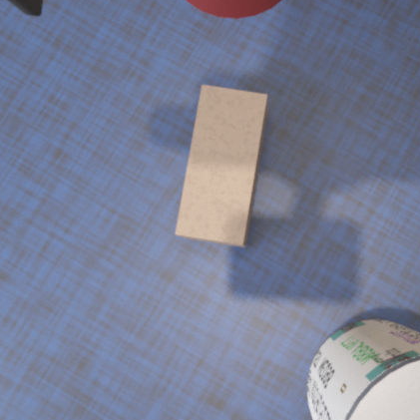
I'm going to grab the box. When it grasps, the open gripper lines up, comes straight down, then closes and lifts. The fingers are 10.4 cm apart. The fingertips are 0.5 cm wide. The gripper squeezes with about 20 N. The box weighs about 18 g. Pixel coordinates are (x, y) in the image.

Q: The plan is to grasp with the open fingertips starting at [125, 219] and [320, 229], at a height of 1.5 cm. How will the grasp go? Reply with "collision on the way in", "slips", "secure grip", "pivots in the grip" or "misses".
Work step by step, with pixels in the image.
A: Way in: clear.
The fingers overlap it by 1.1 cm from their tips.
Width at the pads: 3.4 cm
Once gripped, the pads press on it head-on.
Weight: about 18 g
Center of mass: [224, 168], 3.1 cm horizontally from the middle of where it's gripped
The pads can hold that.
Answer: secure grip
